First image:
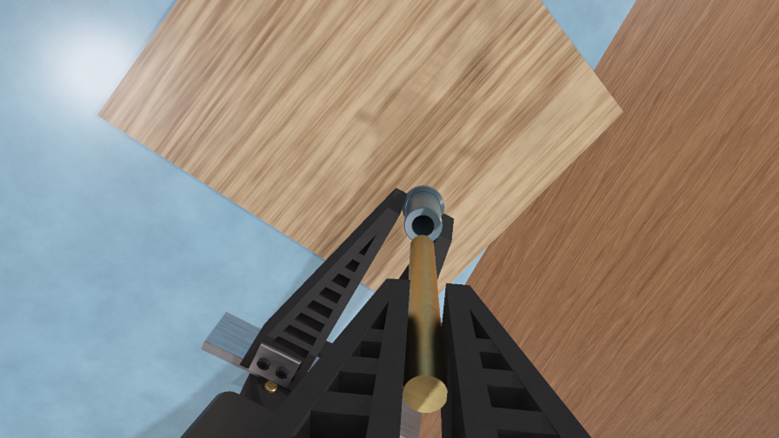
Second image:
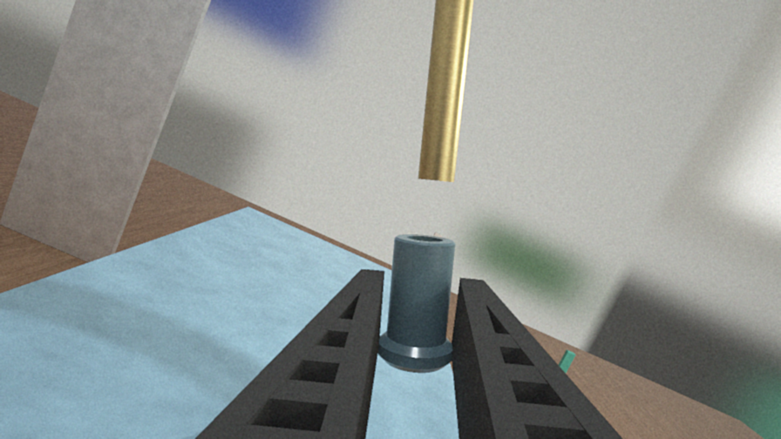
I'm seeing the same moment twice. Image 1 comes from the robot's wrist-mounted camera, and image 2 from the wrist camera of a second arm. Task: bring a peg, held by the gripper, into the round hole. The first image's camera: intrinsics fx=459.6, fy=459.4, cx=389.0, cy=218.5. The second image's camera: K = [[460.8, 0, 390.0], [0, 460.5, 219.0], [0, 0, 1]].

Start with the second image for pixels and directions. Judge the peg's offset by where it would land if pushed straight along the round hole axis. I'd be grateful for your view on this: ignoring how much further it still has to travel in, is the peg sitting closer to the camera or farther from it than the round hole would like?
closer
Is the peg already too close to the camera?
Yes
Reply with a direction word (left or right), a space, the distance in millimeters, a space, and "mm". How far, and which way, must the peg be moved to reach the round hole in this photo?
left 1.0 mm
